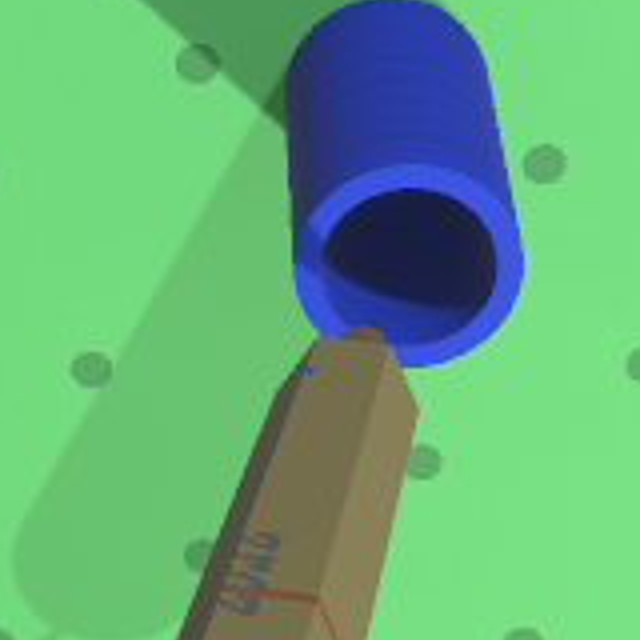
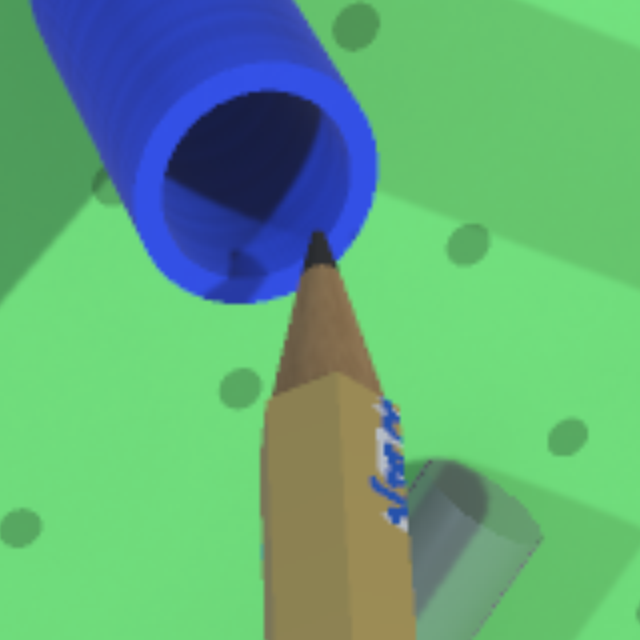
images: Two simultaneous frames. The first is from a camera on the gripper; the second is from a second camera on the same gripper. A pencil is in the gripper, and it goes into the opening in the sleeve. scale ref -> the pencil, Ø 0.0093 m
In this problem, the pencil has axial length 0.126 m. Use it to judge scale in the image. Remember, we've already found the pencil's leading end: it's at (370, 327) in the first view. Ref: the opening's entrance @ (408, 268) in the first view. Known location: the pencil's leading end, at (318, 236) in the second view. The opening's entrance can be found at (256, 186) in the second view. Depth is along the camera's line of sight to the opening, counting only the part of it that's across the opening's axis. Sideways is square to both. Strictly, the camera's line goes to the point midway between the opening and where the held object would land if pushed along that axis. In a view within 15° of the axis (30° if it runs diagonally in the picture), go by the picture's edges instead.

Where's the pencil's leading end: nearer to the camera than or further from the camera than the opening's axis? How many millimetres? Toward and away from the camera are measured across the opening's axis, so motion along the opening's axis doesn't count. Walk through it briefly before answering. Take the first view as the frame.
The first view: leading end at (370, 327), opening at (408, 268)
The second view: leading end at (318, 236), opening at (256, 186)
Let g be the gap along the axis, d the offset away from the first view's camera, and s the offset to the right in the first view
s ≈ -3.1 mm
In the first view it looks 3.8 mm out along the axis: 0.45 g + 0.89 d + 0.01 s = 3.8
In the second view it looks 1.9 mm across the axis (right is positive): 0.94 d + 0.33 s = 1.9
Solving: g = 2.4 mm, d = 3.1 mm
Answer: further, 3.1 mm

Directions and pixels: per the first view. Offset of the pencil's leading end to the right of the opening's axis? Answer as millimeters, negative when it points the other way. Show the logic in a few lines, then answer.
Leading end at (370, 327), opening at (408, 268)
Gap along the axis ≈ 2.4 mm
Pushed straight in, it lands at (369, 311)
Its miss has a component of 43.9 px to the left
Scale that way ≈ 14.2 px/mm
Offset = 43.9 / 14.2 = 3.1 mm
Answer: -3.1

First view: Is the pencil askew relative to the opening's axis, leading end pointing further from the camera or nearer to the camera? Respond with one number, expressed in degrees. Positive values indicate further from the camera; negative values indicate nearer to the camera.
15

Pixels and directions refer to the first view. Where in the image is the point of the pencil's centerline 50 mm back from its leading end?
(302, 541)

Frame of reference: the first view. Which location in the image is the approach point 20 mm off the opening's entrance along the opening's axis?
(425, 406)

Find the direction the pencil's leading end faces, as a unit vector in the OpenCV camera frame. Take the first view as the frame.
[0.20, -0.25, 0.95]

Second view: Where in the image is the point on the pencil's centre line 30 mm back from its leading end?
(334, 547)

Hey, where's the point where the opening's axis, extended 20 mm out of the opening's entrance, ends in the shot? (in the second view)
(343, 342)

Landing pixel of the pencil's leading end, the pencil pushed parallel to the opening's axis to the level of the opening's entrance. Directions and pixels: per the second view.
(308, 218)
